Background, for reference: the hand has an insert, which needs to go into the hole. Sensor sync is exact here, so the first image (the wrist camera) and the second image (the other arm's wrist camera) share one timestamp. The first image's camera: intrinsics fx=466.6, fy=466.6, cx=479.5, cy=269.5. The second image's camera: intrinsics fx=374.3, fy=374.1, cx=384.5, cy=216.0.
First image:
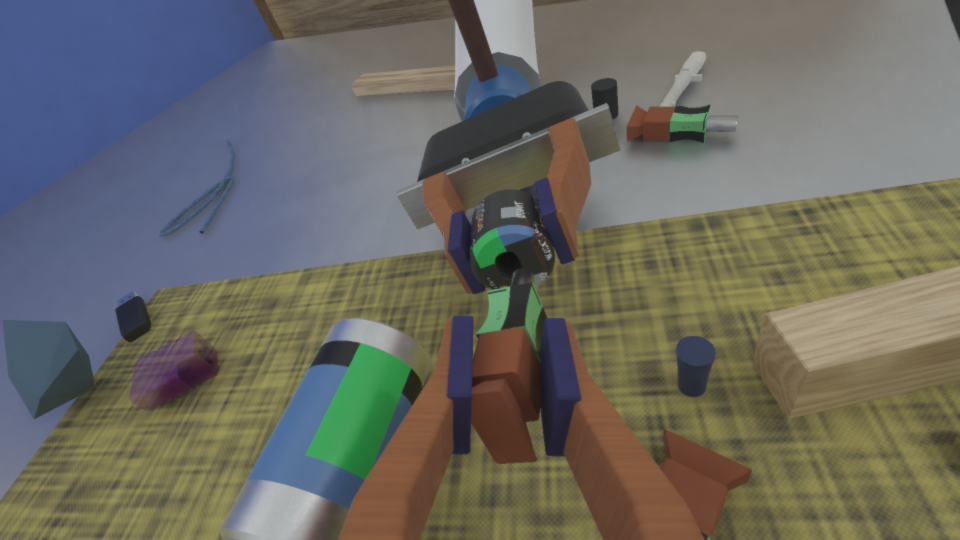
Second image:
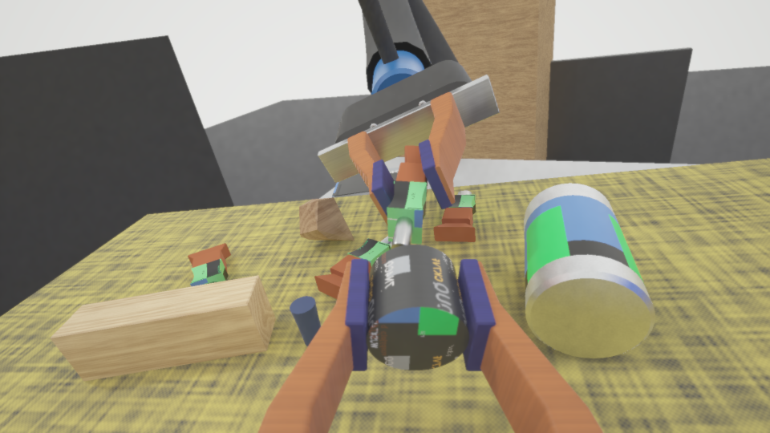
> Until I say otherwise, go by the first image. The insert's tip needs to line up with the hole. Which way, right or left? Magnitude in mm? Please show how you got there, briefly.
Tip at [525, 280], hole at [509, 266]
Gap along the axis ≈ 11.7 mm
Pushed straight in, it lands at [523, 261]
Its miss has a component of 14.4 px right
Scale that way ≈ 2.63 px/mm
Offset = 14.4 / 2.63 = 5.5 mm
Answer: left, 5.5 mm
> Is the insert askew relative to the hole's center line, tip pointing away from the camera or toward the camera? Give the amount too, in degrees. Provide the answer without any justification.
away, 1°
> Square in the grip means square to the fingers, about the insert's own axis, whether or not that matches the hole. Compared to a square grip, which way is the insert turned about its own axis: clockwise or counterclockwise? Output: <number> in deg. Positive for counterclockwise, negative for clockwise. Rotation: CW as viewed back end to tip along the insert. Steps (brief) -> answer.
Across its tip, its midline runs from [516, 282] to [534, 278]
Square in the fingers, that would run from [515, 278] to [535, 281]
So it's rolled about 24° counterclockwise
Answer: 24
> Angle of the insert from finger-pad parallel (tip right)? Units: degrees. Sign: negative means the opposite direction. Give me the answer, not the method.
11
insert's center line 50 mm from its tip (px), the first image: [505, 389]
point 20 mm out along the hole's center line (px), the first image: [511, 299]
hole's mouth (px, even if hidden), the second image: [415, 273]
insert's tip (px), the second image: [399, 252]
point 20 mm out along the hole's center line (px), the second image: [412, 240]
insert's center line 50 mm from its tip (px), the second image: [413, 183]
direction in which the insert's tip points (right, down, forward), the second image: [-0.16, 0.64, -0.75]
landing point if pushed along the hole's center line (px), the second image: [400, 273]
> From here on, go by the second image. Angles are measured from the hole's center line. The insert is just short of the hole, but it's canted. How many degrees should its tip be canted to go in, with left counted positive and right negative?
-10°
